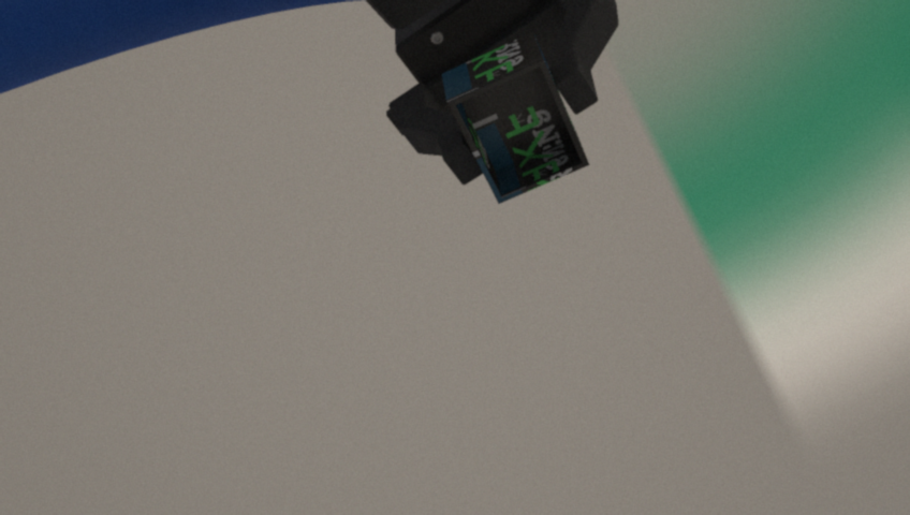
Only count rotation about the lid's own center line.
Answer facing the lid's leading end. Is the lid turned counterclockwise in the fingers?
no
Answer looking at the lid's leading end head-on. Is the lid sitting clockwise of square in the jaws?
yes
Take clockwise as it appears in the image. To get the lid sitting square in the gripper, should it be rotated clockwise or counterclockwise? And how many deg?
counterclockwise, 10°
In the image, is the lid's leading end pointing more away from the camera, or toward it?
toward
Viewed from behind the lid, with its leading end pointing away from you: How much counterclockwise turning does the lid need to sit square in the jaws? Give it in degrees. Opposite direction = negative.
-10
